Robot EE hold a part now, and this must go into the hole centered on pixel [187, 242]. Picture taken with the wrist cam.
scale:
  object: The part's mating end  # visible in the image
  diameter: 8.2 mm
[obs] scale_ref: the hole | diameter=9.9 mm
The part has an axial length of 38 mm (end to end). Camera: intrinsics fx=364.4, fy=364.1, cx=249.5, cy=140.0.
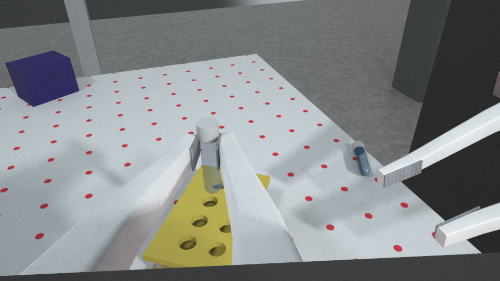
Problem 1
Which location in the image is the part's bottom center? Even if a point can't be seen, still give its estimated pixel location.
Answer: (213, 191)
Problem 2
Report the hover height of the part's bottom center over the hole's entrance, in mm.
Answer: 36 mm
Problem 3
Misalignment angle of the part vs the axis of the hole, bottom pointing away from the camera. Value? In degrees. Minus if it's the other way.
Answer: -1
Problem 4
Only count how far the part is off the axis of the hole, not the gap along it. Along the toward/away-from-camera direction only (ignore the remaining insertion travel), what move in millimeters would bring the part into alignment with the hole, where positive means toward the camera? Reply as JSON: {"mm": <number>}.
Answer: {"mm": -3}
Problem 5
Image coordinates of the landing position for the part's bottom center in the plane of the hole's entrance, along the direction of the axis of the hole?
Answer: (217, 242)
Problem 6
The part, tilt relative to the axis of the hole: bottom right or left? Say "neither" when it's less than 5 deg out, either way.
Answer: neither
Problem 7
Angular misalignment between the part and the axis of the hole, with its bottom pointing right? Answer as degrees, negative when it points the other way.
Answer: 0
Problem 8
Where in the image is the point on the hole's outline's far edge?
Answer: (187, 235)
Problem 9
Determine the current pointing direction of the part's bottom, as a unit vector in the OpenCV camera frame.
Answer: [0.02, 0.85, 0.53]
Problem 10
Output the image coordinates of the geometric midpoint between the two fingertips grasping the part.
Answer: (209, 143)
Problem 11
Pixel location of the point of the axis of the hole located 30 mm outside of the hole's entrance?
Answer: (181, 201)
